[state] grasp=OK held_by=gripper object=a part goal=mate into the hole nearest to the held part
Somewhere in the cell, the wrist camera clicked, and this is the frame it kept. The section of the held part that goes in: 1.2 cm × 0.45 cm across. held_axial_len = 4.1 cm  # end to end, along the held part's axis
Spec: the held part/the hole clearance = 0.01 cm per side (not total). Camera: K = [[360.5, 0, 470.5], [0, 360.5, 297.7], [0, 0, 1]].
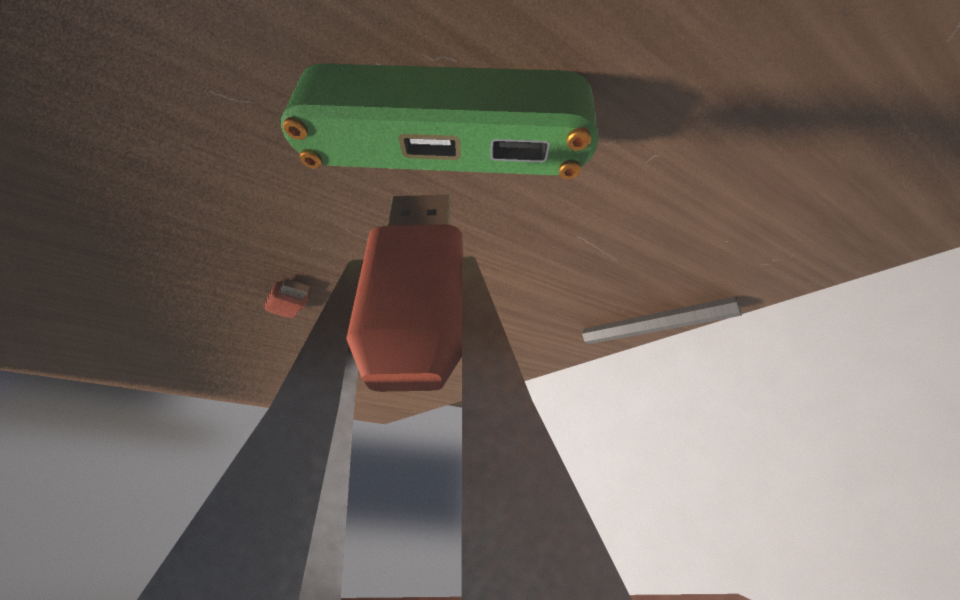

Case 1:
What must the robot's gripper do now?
Tilt the part's rear end 3 deg left and 9 deg farther from the camera, pivoting on its leading end. Shift the part 0.8 mm farther from the camera. Then slide it straight in.
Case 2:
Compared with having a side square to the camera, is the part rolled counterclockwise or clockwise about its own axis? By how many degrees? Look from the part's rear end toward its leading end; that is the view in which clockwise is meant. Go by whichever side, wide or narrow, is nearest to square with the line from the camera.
counterclockwise, 13 deg
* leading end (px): (422, 202)
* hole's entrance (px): (430, 147)
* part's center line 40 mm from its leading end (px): (404, 377)
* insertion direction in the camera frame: [0.07, -0.89, 0.45]
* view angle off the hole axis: 41 deg
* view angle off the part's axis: 40 deg
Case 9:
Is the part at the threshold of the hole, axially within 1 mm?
no
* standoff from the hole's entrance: 18.0 mm
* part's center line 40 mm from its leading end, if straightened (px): (389, 388)
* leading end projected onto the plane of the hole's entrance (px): (432, 145)
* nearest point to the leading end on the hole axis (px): (419, 205)
